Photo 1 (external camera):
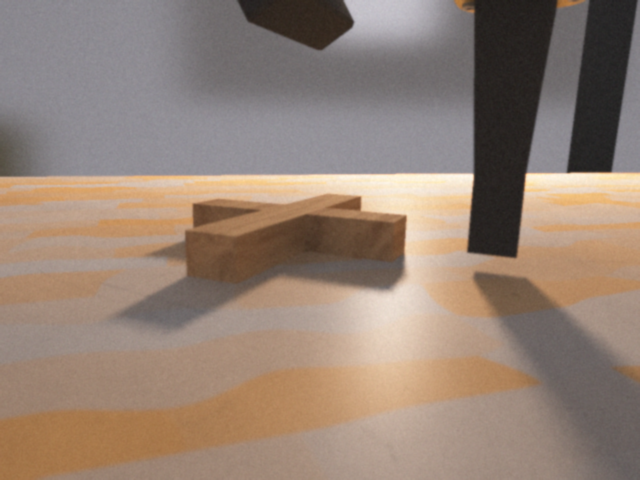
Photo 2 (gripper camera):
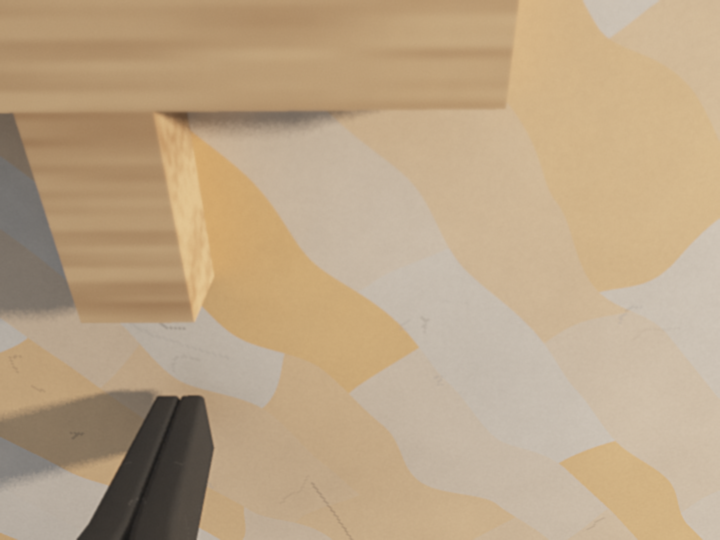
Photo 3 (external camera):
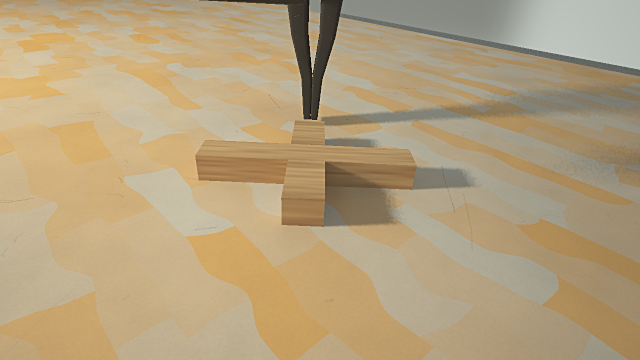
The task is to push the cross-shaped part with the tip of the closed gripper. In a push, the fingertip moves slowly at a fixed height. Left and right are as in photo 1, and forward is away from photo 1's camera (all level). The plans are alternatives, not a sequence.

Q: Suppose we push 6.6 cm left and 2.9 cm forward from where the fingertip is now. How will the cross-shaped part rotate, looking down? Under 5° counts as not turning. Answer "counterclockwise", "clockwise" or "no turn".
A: no turn

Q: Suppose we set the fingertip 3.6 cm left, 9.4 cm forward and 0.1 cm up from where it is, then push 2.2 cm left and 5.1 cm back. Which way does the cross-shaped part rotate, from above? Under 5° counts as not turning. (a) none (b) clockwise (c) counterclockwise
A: a

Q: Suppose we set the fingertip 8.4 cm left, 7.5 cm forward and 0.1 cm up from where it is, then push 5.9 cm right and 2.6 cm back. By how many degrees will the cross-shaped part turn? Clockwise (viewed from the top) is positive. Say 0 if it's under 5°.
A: 41
